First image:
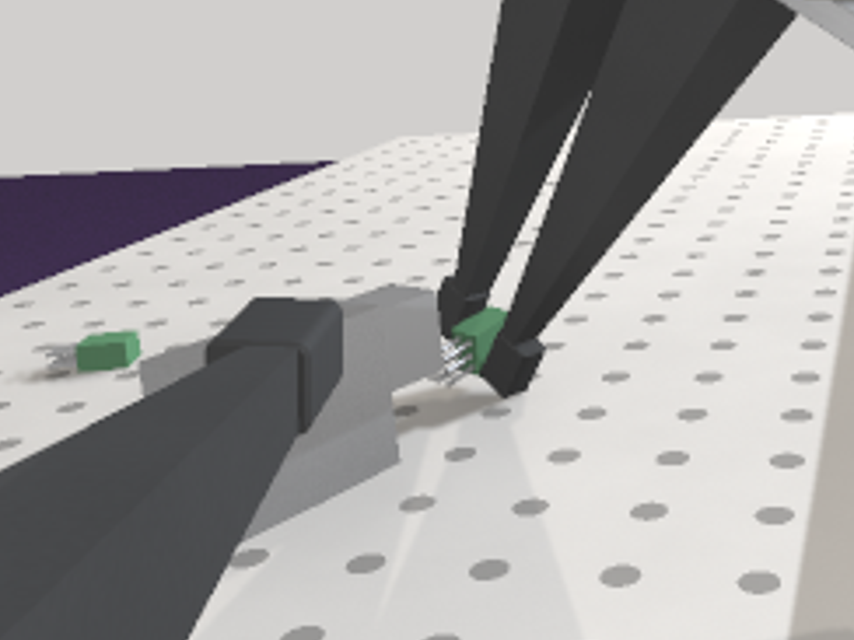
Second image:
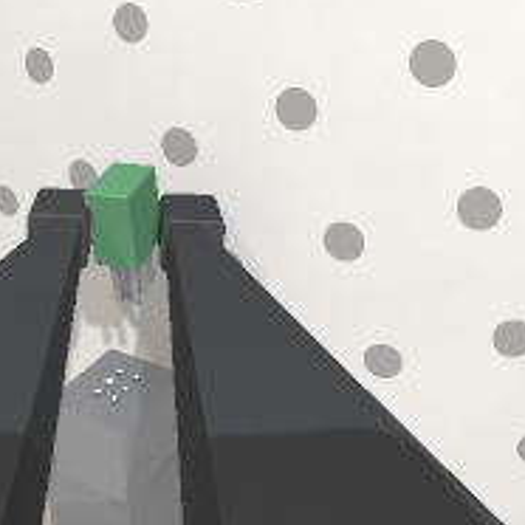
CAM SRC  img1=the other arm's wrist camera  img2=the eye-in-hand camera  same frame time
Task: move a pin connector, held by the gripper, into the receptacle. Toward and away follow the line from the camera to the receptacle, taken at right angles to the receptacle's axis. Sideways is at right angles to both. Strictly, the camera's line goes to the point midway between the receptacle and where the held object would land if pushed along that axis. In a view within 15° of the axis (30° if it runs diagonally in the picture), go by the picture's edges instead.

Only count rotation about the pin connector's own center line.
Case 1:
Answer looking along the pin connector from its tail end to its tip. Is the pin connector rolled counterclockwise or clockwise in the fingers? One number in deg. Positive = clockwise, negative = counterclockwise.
23
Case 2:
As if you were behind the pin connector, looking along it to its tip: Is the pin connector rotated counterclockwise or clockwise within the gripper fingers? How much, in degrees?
Clockwise, 23 degrees
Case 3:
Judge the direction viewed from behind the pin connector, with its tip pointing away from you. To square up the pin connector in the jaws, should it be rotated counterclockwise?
Yes
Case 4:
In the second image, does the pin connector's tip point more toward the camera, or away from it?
Away
